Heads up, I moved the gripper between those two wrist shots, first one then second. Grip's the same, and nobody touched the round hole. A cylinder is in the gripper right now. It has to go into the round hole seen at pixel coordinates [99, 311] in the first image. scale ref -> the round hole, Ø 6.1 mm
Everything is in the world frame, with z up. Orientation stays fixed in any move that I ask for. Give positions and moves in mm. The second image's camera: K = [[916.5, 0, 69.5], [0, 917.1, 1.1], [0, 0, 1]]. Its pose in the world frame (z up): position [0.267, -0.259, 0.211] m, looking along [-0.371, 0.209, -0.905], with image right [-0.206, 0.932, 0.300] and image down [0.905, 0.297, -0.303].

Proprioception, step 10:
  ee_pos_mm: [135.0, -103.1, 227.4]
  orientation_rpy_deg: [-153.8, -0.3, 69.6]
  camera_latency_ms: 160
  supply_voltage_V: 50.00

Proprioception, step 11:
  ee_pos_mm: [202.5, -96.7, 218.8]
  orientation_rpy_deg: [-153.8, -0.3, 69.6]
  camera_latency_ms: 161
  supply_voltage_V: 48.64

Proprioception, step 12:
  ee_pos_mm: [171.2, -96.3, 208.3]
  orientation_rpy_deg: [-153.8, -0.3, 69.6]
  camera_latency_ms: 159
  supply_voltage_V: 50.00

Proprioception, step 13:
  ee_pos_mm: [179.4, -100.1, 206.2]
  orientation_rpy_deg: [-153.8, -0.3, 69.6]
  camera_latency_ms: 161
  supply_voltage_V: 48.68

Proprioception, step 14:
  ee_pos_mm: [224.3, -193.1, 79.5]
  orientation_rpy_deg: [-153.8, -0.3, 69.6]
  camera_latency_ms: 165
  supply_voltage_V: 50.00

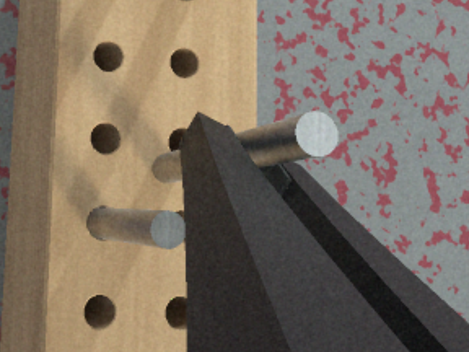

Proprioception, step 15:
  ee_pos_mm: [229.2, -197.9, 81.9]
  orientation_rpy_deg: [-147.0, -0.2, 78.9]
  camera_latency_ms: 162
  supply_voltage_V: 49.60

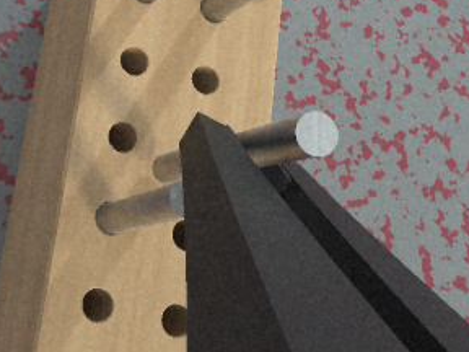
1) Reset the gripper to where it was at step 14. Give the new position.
[224.3, -193.1, 79.5]

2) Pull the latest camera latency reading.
162 ms

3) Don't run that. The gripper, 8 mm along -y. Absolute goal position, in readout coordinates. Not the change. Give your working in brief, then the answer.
Now at [229.2, -197.9, 81.9]
Move by [0.0, -8.0, 0.0]
x: 229.2 + 0.0 = 229.2
y: -197.9 - 8.0 = -205.9
z: 81.9 + 0.0 = 81.9
=> [229.2, -205.9, 81.9]
